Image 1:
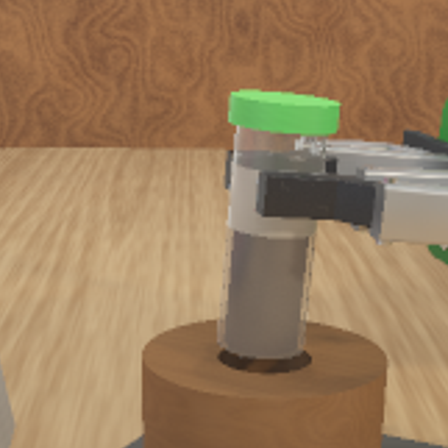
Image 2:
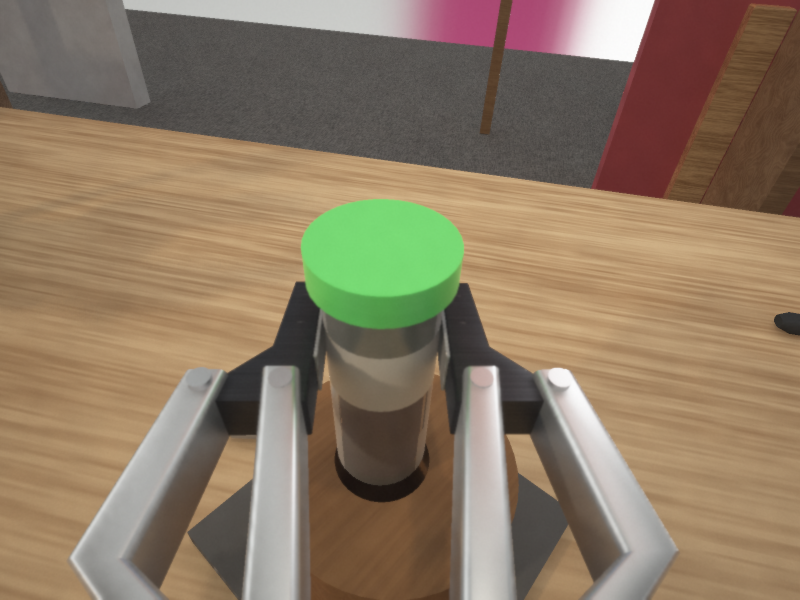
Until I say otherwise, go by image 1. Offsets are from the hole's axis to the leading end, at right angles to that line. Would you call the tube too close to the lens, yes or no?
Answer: Yes
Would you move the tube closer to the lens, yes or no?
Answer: No
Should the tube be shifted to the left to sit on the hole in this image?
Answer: No
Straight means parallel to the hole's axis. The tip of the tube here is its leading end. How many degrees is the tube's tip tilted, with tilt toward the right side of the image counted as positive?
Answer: -3°
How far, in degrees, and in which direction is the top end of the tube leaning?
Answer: 3° to the right
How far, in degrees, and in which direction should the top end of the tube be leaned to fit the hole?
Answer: 3° to the left
